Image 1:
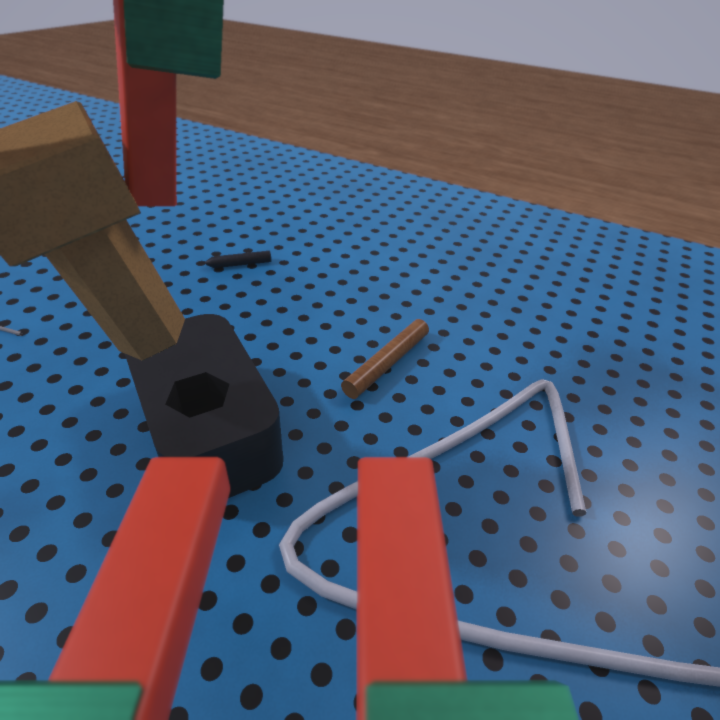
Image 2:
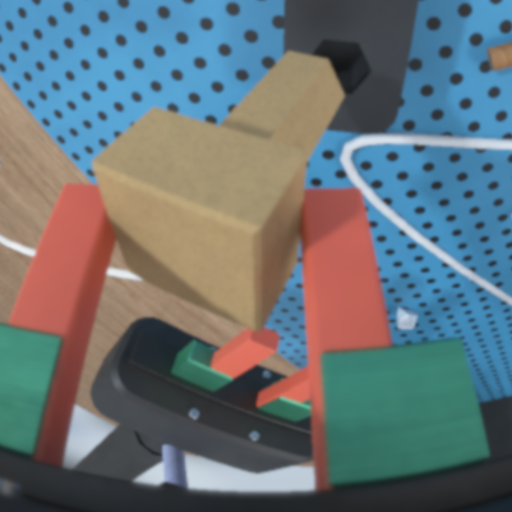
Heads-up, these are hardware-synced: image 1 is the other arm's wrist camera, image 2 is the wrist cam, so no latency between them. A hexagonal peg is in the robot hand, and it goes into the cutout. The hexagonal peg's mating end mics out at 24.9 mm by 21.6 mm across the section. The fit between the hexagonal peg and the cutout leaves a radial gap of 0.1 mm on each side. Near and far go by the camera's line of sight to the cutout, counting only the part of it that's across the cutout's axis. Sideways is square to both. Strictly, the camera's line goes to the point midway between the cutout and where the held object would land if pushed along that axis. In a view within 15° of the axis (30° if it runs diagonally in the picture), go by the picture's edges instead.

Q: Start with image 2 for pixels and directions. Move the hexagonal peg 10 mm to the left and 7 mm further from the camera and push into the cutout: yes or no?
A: No. That move goes the wrong way. Swing the hexagonal peg's back end 14.3° to the right, pivoting on its tip. Shift the hexagonal peg 10 mm to the right and 7 mm further from the camera. Then push it straight in.
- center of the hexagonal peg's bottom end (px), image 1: (153, 336)
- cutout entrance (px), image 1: (198, 393)
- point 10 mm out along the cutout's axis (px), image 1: (193, 375)
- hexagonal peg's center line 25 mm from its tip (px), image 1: (116, 281)
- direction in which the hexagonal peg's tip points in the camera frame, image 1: [0.18, 0.67, 0.72]
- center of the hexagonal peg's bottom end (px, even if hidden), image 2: (306, 85)
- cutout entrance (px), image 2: (338, 67)
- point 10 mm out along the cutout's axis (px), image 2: (337, 81)
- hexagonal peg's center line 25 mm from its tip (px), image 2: (274, 129)
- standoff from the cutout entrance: 27 mm
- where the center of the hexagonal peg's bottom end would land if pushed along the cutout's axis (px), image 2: (313, 47)
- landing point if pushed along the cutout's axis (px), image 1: (168, 389)
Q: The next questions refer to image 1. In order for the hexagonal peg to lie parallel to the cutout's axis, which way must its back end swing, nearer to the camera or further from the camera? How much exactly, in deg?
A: 0.4° further
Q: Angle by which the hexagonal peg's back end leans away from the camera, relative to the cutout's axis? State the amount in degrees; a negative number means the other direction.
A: -0.4
